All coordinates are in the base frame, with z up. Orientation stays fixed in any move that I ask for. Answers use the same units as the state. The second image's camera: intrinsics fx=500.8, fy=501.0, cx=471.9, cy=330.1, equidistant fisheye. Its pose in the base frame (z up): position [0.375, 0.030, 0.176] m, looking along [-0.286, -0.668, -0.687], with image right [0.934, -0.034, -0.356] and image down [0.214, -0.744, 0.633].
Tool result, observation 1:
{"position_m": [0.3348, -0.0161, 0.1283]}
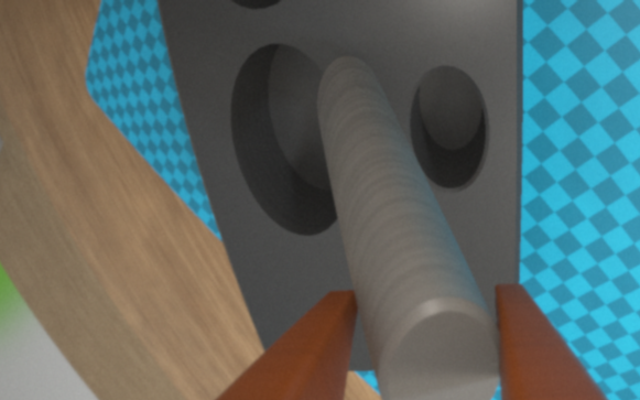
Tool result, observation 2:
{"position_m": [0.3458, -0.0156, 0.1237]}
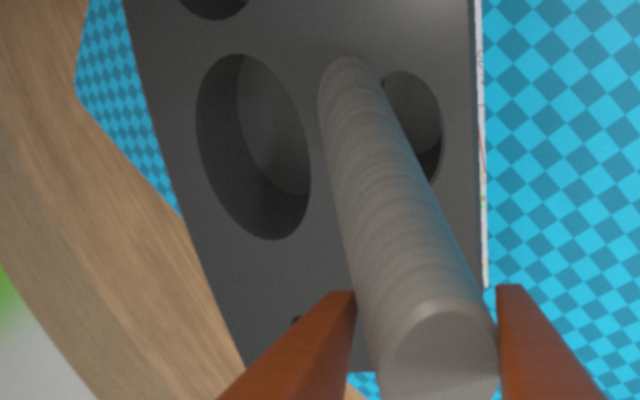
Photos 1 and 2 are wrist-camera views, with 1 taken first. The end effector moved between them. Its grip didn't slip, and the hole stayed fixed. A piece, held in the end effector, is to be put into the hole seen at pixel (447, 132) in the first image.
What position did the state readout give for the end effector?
[0.3458, -0.0156, 0.1237]

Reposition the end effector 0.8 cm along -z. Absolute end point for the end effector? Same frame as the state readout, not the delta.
[0.3458, -0.0156, 0.1157]
